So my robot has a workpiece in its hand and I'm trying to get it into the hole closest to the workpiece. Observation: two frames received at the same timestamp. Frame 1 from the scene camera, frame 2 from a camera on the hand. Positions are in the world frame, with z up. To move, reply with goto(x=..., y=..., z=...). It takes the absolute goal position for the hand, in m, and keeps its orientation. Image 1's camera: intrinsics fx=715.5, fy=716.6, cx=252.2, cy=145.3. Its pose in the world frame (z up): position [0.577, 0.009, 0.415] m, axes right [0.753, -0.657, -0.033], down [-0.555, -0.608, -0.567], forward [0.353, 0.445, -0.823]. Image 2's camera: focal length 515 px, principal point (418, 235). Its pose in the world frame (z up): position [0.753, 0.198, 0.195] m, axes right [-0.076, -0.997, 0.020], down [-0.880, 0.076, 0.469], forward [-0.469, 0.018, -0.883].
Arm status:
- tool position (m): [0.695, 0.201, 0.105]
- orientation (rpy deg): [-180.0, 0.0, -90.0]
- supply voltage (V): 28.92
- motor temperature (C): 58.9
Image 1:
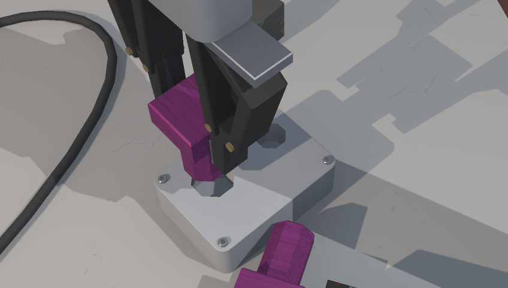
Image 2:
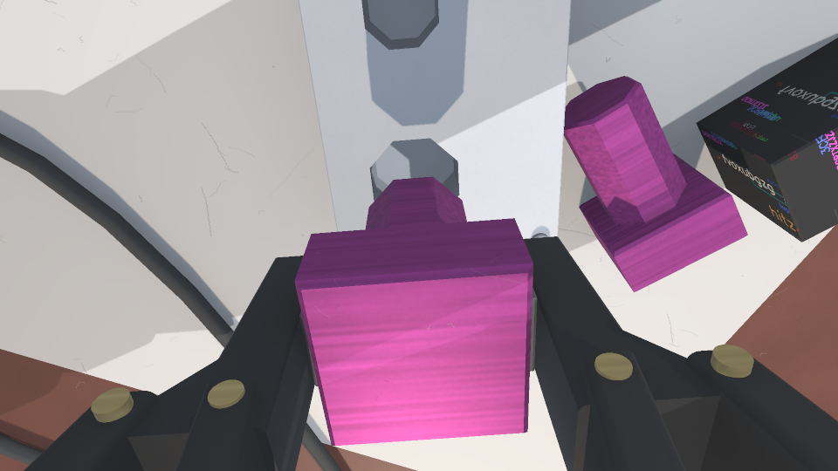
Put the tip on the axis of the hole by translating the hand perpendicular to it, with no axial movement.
goto(x=0.698, y=0.201, z=0.105)

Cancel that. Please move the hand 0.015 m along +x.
goto(x=0.710, y=0.201, z=0.105)
